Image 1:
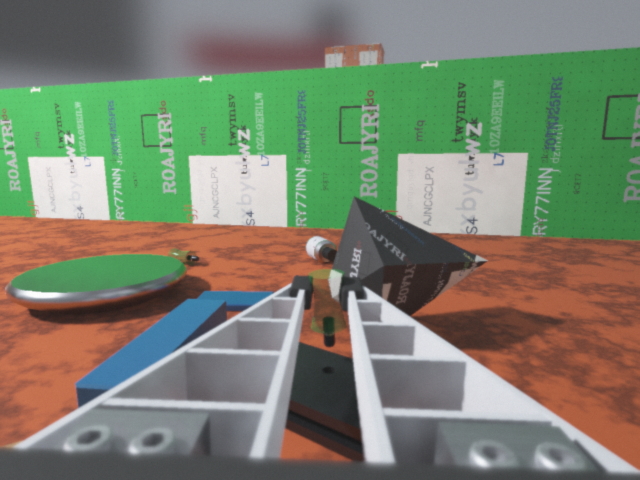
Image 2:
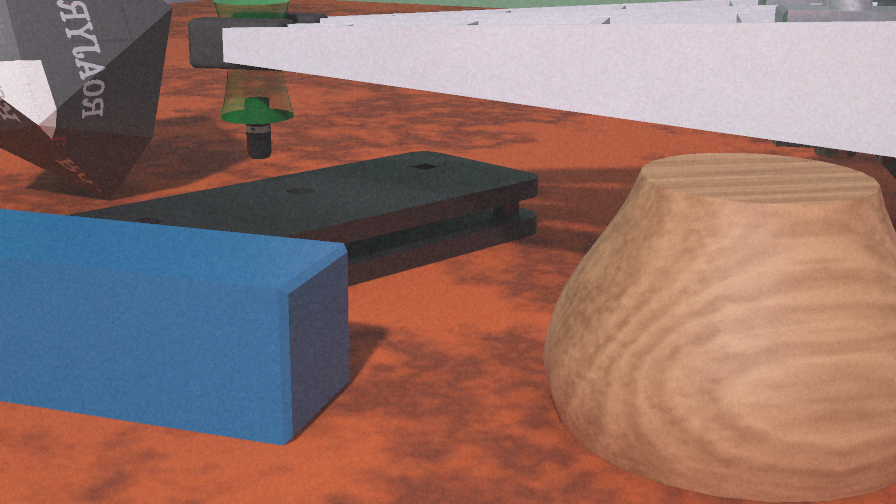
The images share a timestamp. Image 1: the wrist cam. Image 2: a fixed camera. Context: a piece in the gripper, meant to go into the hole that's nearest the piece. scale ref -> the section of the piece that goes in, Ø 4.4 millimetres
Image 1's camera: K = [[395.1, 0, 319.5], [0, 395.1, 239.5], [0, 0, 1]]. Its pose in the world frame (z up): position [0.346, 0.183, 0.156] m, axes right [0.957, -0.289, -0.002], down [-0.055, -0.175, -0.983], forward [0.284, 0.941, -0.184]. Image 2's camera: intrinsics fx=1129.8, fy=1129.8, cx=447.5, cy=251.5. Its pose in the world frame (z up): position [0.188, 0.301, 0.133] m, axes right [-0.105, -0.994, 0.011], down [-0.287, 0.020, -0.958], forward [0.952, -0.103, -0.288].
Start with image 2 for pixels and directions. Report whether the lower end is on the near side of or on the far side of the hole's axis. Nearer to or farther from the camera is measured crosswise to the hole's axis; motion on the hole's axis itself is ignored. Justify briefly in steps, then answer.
Image 2: lower end at (259, 156), hole at (300, 190)
Image 1: lower end at (329, 345), hole at (329, 370)
Let g be the gap along the axis, d the offset away from image 2's camera, and s the offset to the right in image 2
s ≈ -7.1 mm
In image 2 it looks 6.2 mm out along the axis: 0.97 g + 0.23 d = 6.2
In image 1 it looks 0.2 mm across the axis (right is positive): 0.94 d + 0.35 s = 0.2
Solving: g = 5.7 mm, d = 2.9 mm
=> Far side
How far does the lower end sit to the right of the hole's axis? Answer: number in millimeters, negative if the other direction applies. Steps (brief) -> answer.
Lower end at (259, 156), hole at (300, 190)
Gap along the axis ≈ 5.8 mm
Pushed straight in, it lands at (261, 188)
Its miss has a component of 39.8 px left
Scale that way ≈ 5.64 px/mm
Offset = 39.8 / 5.64 = 7.1 mm
=> -7.1
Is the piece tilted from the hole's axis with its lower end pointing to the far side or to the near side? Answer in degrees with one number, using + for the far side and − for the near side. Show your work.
If it were straight, the piece would be seen about 78° from end-on
It's seen about 76° from end-on
Its back end leans 78 - 76 = 2° to the near side, so its lower end points to the far side
=> 2
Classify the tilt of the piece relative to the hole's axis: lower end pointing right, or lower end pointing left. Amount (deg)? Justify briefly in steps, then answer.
Lower end at (259, 156)
20 mm back along its center line: (254, 44)
If it were straight, that would be at (255, 43)
The difference has a component of 1.4 px left
At about 5.86 px/mm, that's 1.4 / 5.86 = 0.2 mm
Its back end leans asin(0.2 / 20) = 1° that way, so its lower end points right
=> 1 deg right
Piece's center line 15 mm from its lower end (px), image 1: (327, 306)
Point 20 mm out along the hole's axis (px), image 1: (329, 316)
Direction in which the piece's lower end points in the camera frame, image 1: [0.05, 0.98, 0.19]
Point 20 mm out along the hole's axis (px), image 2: (297, 78)
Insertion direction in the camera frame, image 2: [-0.01, 0.96, 0.29]
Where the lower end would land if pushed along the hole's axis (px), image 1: (329, 359)
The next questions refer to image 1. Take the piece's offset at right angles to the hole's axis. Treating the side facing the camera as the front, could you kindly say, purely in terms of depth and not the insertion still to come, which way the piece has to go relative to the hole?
Toward the front
